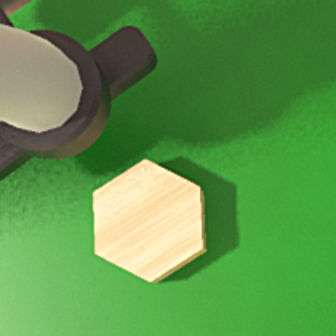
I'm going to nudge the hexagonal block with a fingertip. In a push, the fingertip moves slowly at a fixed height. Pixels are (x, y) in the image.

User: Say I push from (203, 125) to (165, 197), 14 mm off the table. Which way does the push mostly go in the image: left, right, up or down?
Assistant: down

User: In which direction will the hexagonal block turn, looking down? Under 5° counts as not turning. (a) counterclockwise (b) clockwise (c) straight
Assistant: c
